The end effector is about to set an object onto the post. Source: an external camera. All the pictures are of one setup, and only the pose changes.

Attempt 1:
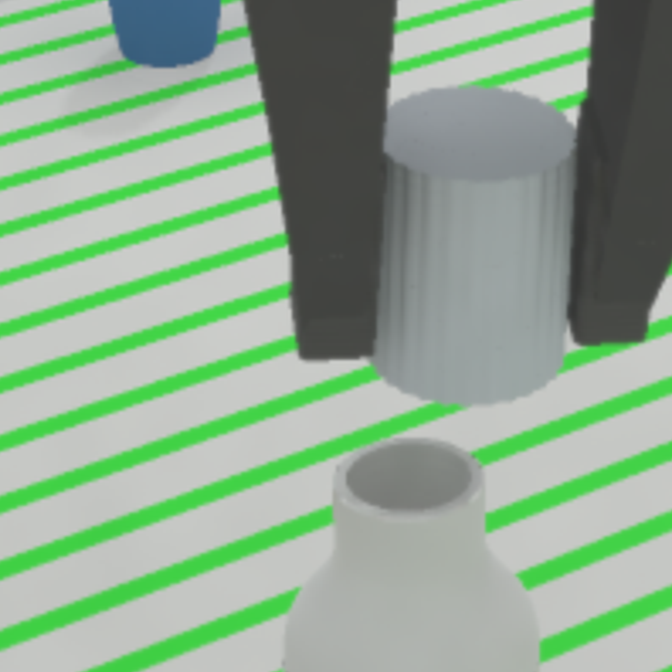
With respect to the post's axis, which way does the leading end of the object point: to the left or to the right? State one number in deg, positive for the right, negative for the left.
-2
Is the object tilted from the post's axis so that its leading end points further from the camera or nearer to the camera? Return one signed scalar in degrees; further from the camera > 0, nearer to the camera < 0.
1
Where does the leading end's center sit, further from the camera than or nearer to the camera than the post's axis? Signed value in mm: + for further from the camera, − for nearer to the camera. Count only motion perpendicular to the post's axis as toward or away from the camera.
10
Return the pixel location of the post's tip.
[408, 476]

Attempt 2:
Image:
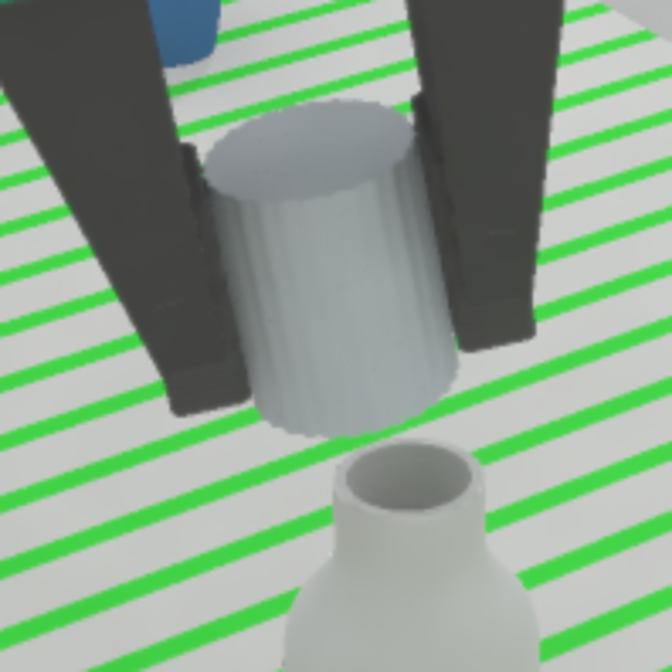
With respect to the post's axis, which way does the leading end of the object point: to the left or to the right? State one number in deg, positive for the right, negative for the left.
9
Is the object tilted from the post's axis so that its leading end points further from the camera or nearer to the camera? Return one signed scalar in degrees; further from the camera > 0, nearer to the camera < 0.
0
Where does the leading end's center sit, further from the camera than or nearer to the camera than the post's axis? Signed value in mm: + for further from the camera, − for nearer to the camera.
-9
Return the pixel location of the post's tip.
[408, 476]

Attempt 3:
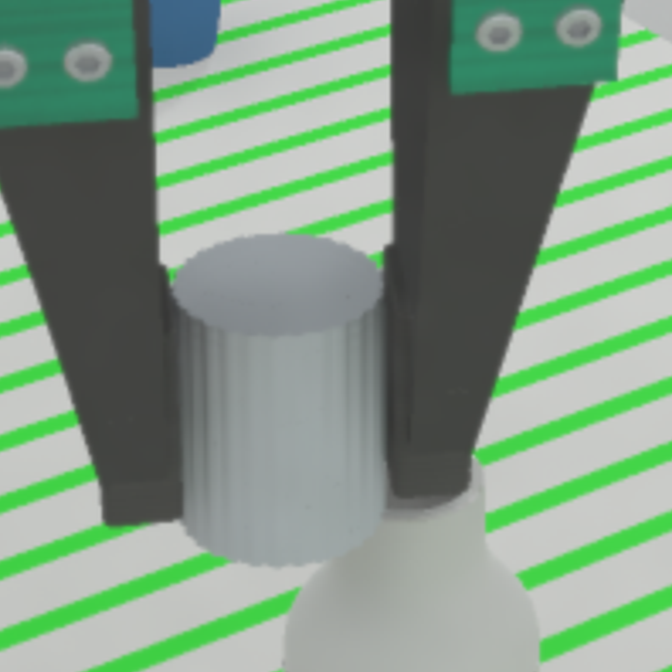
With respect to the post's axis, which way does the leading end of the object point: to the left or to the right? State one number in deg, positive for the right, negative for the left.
-1
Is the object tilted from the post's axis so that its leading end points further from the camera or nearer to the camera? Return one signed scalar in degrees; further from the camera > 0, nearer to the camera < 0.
0
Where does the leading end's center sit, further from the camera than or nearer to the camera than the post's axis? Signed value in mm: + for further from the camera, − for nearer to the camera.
-9
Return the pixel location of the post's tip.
[408, 476]

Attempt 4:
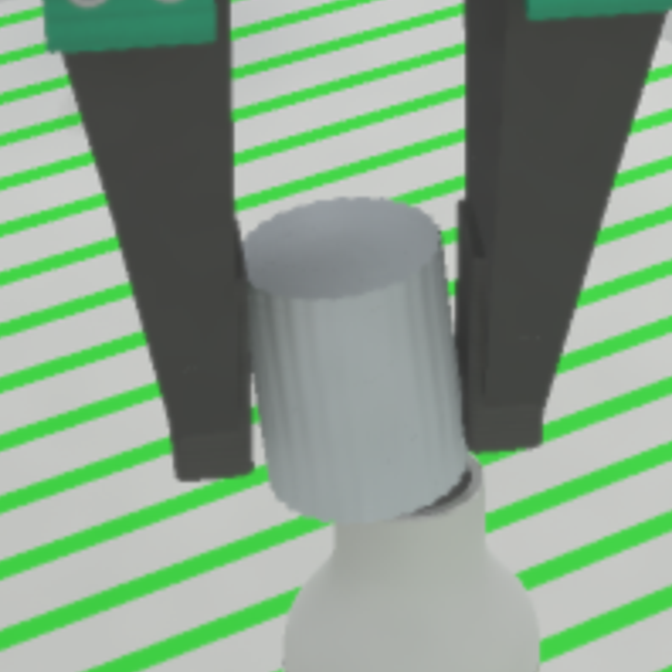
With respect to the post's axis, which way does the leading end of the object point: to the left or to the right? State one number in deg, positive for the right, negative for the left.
5
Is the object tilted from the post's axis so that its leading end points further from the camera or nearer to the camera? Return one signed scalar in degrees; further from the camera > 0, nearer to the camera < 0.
1
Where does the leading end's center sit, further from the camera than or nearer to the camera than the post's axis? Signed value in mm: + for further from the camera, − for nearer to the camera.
-1
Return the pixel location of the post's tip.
[408, 476]
